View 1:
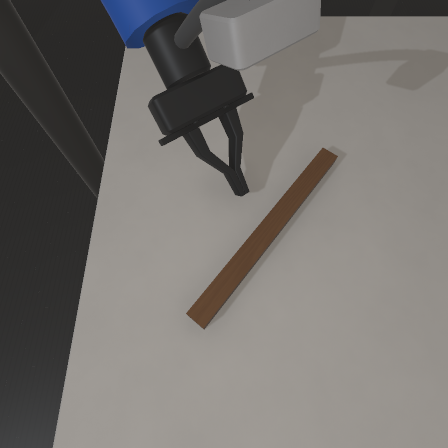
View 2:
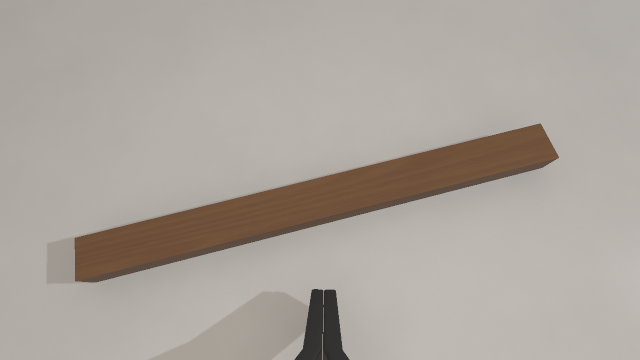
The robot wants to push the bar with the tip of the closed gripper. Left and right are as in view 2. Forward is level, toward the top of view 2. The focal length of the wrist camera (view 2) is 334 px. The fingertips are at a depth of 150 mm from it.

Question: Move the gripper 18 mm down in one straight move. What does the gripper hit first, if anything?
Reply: The table

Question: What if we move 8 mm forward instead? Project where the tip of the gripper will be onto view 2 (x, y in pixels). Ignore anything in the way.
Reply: (323, 285)

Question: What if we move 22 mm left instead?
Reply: (274, 303)
